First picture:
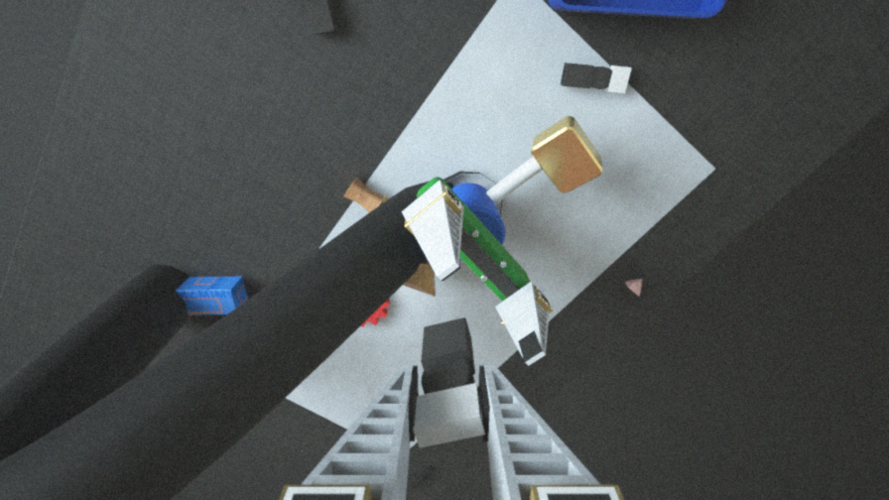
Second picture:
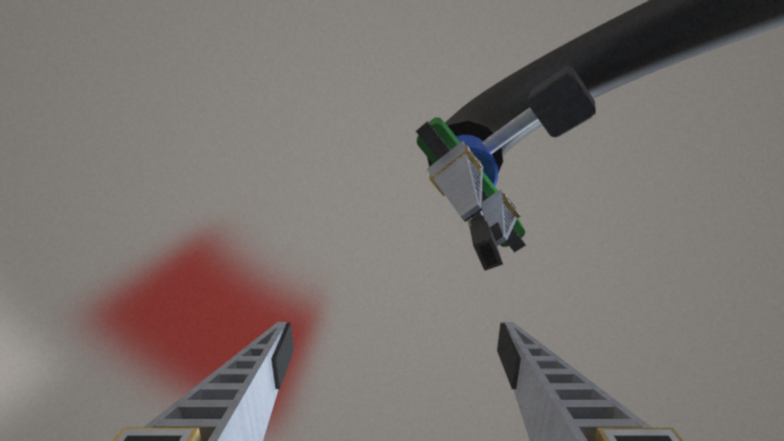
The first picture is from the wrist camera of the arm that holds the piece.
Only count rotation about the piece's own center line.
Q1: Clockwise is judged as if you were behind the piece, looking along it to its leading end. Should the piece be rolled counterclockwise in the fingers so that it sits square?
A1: No
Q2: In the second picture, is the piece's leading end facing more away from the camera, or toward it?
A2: Toward
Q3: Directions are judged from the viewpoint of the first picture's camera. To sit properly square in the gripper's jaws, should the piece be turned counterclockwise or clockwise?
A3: Clockwise
